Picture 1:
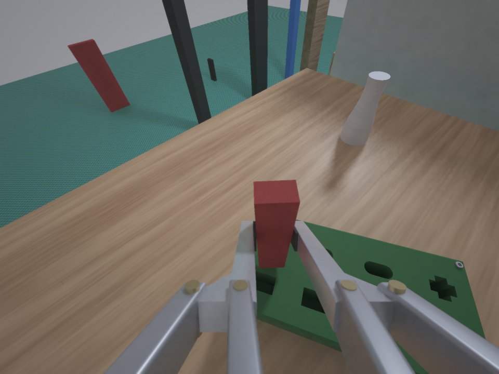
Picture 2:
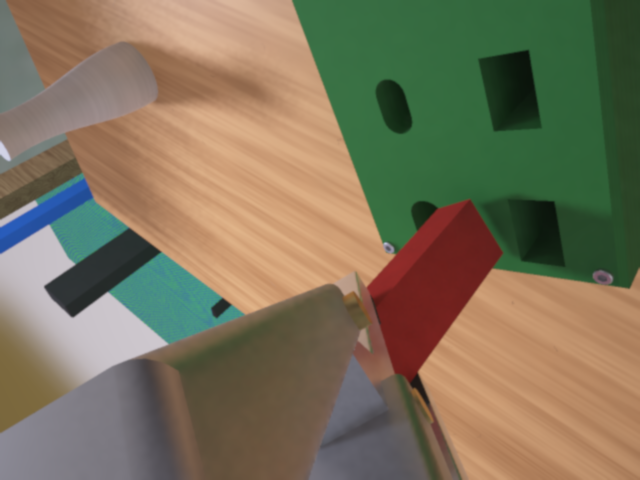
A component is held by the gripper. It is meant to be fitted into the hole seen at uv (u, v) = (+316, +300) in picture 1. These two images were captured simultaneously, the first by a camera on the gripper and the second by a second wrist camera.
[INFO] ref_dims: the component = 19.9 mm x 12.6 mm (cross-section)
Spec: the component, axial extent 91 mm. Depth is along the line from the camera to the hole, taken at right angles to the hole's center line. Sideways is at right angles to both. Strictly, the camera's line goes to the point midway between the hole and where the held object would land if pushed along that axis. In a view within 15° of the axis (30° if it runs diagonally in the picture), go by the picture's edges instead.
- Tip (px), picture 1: (271, 259)
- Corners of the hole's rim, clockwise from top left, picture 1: (303, 287), (331, 296), (329, 315), (300, 305)
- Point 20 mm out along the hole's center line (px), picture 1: (322, 295)
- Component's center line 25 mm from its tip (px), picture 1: (271, 247)
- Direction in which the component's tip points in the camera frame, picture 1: [0.06, 0.62, 0.78]
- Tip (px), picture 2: (470, 230)
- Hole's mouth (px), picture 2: (510, 93)
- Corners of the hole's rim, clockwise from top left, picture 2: (478, 58), (528, 49), (542, 128), (493, 131)
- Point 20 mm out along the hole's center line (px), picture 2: (473, 129)
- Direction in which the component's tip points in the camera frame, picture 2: [0.62, -0.58, 0.53]
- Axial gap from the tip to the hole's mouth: 7.2 mm
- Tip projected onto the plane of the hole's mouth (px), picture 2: (480, 217)
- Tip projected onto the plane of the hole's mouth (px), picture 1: (270, 262)

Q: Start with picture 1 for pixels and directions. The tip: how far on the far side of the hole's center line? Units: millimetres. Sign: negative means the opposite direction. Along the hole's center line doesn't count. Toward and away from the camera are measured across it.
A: 9.0

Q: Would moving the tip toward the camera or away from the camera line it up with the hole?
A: Toward

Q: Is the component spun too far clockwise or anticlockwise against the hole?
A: anticlockwise

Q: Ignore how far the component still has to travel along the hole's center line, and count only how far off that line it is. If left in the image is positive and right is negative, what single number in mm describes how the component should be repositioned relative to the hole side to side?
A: -41.3 mm

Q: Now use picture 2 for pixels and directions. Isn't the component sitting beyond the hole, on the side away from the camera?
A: Yes

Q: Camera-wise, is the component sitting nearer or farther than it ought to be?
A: farther
